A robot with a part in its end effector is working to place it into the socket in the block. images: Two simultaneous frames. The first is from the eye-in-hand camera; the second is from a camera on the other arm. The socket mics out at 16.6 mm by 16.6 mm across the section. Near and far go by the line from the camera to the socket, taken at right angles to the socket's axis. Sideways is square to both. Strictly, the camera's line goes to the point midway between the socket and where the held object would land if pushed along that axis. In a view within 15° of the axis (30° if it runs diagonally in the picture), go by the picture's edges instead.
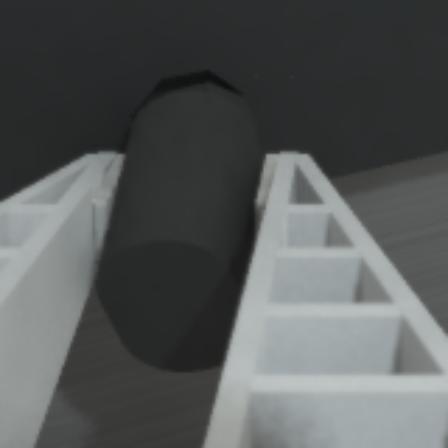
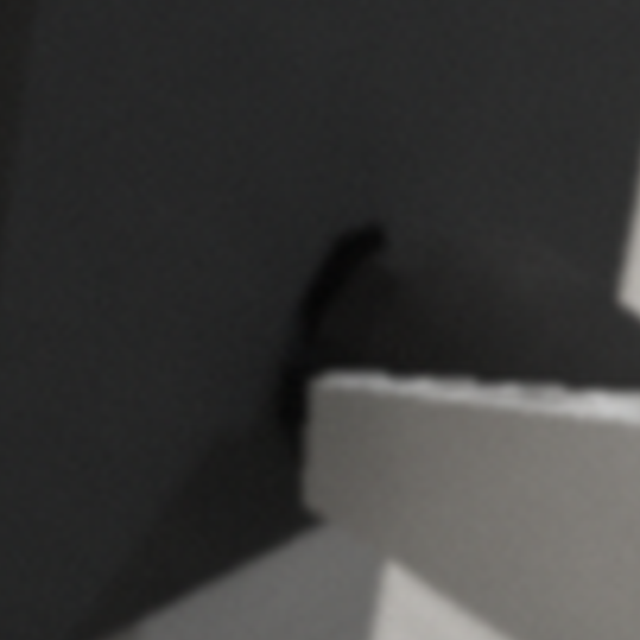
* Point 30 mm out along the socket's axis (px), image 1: (248, 233)
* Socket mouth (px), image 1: (189, 125)

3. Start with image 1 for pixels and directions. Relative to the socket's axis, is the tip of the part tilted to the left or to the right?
Right

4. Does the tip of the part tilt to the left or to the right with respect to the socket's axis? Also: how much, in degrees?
Right, 24 degrees
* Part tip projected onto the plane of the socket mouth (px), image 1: (200, 113)
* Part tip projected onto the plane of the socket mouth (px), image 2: (353, 317)

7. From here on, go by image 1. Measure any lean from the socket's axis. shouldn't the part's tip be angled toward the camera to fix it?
no
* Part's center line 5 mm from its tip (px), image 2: (438, 364)
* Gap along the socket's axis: 3.1 mm
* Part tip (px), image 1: (205, 123)

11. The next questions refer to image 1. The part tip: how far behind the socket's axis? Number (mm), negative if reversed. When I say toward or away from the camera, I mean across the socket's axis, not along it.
-0.8
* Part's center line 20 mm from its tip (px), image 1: (189, 221)

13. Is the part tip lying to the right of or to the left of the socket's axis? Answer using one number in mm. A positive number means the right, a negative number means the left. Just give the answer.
+2.1

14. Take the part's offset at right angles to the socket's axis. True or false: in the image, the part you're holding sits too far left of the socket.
False
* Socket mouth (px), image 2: (338, 342)
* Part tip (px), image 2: (392, 329)
